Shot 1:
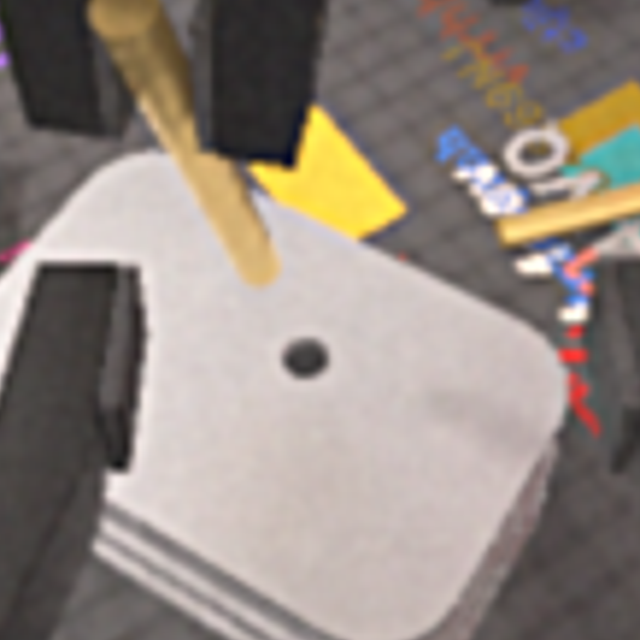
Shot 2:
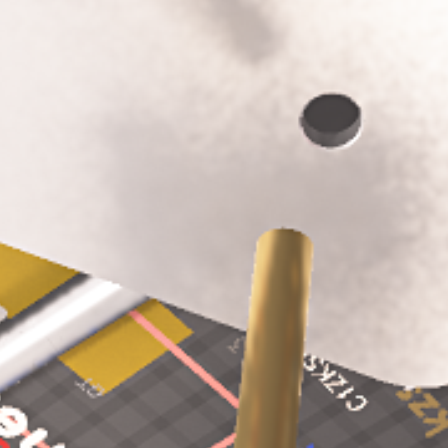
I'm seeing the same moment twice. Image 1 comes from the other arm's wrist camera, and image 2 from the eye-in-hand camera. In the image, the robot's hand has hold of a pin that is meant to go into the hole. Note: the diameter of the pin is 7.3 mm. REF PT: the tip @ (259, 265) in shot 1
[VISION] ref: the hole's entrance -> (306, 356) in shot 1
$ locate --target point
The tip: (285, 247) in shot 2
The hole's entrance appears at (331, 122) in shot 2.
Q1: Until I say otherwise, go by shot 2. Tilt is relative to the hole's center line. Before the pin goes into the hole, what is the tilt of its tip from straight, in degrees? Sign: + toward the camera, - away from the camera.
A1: +14°

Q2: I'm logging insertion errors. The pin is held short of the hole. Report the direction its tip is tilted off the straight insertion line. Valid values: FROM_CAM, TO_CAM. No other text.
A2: TO_CAM

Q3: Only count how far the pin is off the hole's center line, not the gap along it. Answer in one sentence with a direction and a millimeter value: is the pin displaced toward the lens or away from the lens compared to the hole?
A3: It is displaced 1 mm away from the lens.

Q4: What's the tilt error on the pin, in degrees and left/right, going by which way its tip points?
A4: 3° right

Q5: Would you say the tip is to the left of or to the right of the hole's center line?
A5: left

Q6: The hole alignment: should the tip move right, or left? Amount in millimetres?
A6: right, 6 mm
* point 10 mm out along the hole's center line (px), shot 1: (302, 326)
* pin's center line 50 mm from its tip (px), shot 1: (187, 126)
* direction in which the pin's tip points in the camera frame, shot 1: [0.14, 0.36, 0.92]
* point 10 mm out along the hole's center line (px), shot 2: (331, 161)
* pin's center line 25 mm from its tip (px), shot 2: (268, 409)
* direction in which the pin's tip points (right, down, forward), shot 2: [0.11, -0.88, 0.46]
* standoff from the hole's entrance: 29 mm
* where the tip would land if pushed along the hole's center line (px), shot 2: (289, 127)
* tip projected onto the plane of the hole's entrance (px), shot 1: (272, 357)

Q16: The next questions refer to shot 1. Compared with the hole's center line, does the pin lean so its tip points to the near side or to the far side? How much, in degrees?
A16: far side, 13 degrees

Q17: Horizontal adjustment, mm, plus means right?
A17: 6 mm

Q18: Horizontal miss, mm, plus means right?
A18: -6 mm
